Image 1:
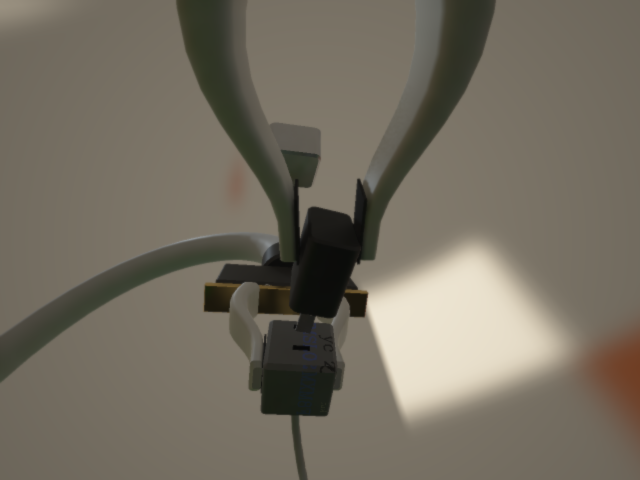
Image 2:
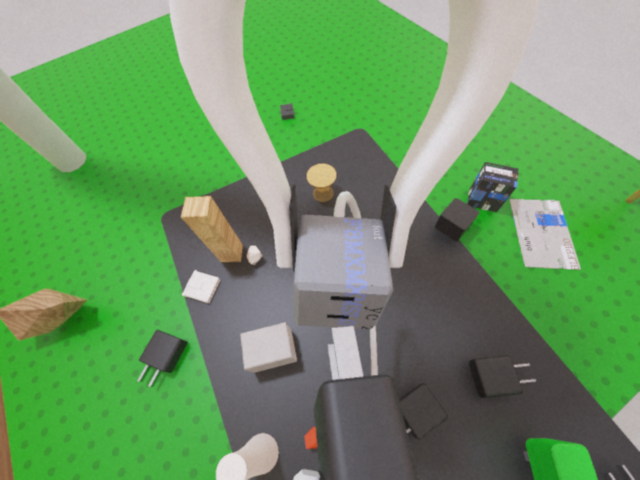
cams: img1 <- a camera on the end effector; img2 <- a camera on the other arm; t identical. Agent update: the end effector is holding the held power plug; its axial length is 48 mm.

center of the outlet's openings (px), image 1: (301, 337)
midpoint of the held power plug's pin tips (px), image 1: (302, 321)
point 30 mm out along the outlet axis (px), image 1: (308, 282)
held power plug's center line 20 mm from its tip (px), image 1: (314, 284)
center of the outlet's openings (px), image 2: (340, 308)
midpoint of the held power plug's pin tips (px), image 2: (339, 335)
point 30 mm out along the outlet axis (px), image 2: (342, 410)
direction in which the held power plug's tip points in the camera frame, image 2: [-0.12, -0.77, 0.62]
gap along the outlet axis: 9 mm
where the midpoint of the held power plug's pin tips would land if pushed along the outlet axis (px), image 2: (339, 308)
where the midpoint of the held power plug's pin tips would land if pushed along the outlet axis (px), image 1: (300, 337)
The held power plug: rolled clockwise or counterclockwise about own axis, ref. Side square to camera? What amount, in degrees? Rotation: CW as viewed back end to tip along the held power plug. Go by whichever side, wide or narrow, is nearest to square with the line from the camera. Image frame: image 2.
11 degrees clockwise
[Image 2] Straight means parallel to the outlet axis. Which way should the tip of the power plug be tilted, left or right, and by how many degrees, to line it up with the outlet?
Right, 8 degrees
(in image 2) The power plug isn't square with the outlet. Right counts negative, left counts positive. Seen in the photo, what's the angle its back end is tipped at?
-8°
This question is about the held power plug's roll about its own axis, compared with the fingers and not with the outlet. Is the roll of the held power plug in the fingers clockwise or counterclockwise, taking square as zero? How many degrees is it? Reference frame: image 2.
0 degrees
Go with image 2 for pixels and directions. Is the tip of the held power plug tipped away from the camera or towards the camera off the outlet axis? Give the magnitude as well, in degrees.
1 degree towards
